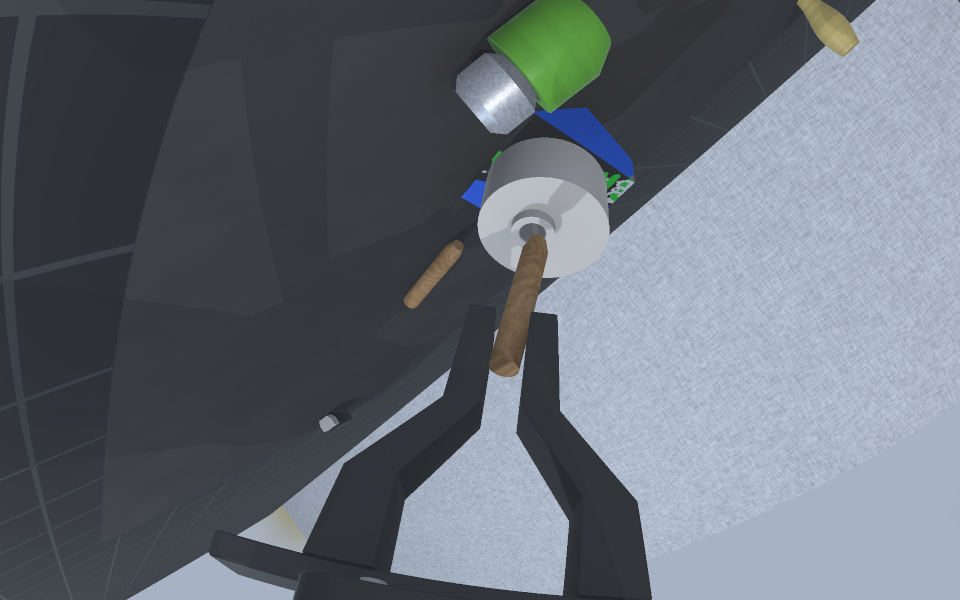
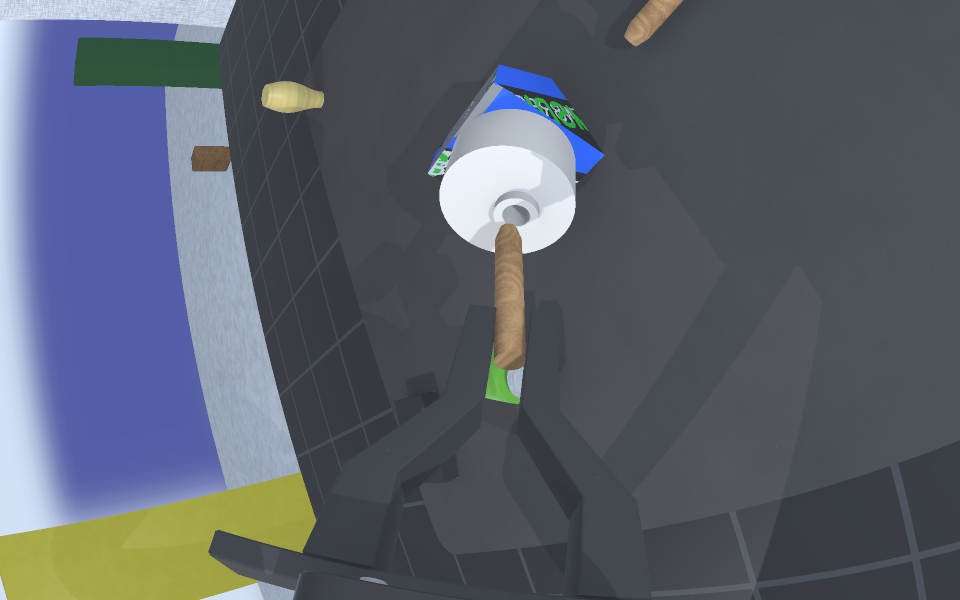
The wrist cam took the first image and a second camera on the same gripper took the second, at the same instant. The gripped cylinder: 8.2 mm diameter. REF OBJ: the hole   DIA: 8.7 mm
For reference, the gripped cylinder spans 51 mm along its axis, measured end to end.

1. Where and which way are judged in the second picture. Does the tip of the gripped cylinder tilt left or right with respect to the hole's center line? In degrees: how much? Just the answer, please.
6° left
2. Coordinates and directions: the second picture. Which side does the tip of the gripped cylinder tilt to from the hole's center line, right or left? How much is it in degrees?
6° left
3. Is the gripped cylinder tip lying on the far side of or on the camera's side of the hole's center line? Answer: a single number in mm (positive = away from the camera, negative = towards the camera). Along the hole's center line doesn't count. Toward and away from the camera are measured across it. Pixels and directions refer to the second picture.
2
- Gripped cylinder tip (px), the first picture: [537, 241]
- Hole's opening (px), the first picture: [532, 233]
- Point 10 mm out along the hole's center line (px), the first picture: [530, 254]
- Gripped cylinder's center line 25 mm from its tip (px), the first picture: [522, 297]
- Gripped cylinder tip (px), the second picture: [508, 229]
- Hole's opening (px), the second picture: [515, 216]
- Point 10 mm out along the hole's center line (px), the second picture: [513, 236]
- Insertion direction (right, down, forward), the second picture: [0.14, -0.73, 0.66]
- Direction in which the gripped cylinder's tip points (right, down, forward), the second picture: [0.03, -0.75, 0.67]
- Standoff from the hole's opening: 5 mm
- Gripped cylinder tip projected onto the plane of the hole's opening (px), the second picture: [509, 219]
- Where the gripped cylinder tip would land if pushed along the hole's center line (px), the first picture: [538, 230]
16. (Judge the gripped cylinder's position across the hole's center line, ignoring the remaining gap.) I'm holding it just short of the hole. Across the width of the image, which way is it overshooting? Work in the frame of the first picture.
To the right.
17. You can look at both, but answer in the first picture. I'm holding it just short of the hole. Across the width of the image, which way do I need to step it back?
To the left.
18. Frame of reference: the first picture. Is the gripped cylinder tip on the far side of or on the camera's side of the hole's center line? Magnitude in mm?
2 mm to the camera's side
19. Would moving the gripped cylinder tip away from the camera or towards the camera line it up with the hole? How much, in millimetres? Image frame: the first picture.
2 mm away
